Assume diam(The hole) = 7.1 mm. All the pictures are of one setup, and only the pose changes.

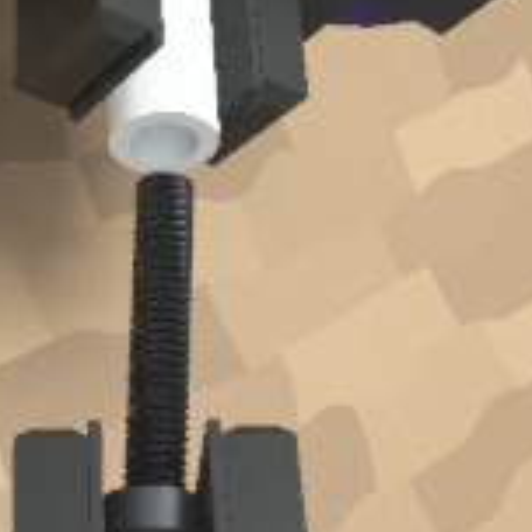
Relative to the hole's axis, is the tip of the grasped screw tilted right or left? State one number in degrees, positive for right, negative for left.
4
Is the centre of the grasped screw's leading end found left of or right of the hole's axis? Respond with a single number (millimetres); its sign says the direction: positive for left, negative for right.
0.1
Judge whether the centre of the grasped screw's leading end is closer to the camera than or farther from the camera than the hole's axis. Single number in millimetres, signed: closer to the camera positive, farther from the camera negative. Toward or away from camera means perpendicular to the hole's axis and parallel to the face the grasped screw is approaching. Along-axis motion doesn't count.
-2.5
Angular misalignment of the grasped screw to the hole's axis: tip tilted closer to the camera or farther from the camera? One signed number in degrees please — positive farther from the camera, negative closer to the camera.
-2
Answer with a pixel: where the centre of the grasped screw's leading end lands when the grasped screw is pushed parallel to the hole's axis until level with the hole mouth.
(164, 157)

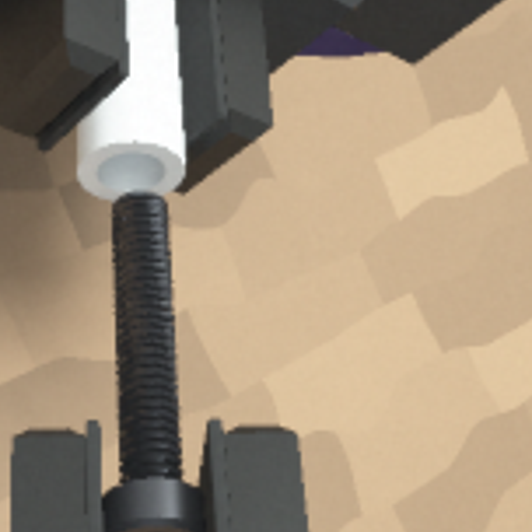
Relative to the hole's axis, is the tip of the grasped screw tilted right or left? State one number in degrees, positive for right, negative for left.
0
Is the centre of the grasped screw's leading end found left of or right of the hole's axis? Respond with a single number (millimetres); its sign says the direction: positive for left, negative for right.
-0.7
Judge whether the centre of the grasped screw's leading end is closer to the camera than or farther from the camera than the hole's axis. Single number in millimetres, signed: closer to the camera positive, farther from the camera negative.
-3.2
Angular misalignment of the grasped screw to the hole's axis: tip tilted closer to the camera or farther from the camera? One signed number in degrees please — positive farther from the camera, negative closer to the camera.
4
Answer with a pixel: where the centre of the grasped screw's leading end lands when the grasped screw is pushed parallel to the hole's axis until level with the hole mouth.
(138, 189)

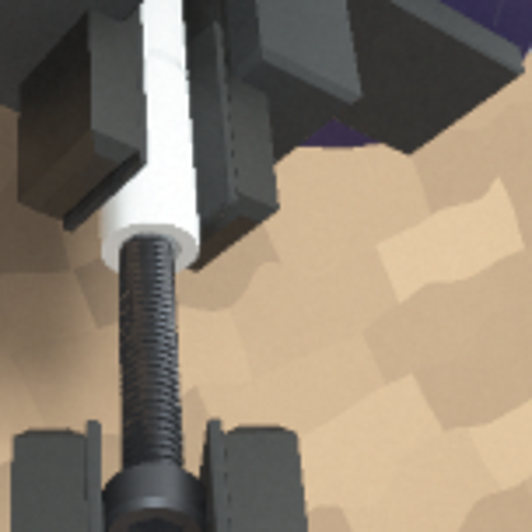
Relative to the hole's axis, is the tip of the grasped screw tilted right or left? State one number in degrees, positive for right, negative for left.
1
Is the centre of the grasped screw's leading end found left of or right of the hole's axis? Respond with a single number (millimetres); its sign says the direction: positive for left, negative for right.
0.4
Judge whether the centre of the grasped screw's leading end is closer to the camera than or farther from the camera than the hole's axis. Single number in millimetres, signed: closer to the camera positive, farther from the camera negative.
4.4
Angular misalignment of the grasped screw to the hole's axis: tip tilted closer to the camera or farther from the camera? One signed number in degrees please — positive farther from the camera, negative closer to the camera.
14
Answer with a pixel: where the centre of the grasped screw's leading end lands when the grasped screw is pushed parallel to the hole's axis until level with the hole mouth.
(145, 228)

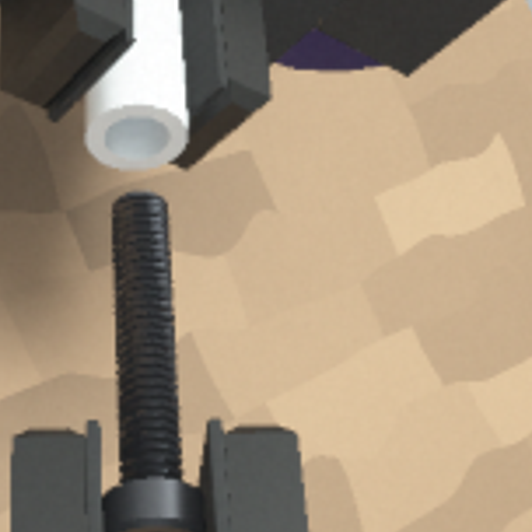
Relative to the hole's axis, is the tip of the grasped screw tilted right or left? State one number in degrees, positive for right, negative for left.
0
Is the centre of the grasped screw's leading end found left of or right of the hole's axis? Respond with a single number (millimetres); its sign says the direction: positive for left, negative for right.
0.0
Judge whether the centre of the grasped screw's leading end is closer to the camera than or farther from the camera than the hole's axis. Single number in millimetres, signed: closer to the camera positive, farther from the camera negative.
0.0
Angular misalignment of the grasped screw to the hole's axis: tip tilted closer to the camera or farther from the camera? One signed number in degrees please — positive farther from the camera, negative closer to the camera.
0
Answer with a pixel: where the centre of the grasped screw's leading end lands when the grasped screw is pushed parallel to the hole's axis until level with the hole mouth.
(136, 138)

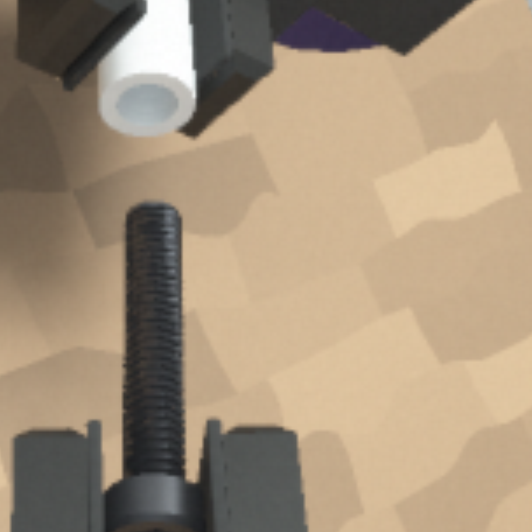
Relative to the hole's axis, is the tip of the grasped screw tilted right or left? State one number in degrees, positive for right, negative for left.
2
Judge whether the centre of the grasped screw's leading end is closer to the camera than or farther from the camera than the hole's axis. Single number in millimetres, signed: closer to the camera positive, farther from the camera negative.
2.5
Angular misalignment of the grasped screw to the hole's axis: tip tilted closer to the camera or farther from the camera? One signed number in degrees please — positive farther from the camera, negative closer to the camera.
4
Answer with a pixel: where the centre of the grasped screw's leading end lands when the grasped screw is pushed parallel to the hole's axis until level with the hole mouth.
(146, 90)

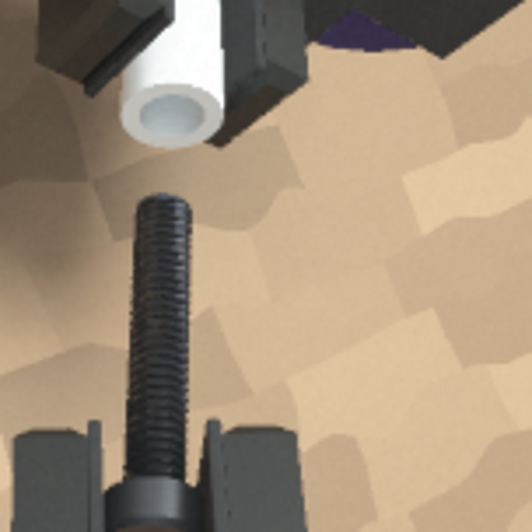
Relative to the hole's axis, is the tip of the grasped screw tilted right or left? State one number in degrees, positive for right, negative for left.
2
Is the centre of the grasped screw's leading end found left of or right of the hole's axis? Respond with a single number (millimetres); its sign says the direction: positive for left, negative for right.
1.0
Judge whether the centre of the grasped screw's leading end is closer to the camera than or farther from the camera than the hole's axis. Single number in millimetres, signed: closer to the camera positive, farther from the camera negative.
-1.1
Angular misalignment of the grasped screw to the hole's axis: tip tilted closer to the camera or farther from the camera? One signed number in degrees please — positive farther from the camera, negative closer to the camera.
3
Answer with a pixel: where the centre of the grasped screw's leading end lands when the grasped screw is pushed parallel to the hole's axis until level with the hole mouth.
(162, 123)
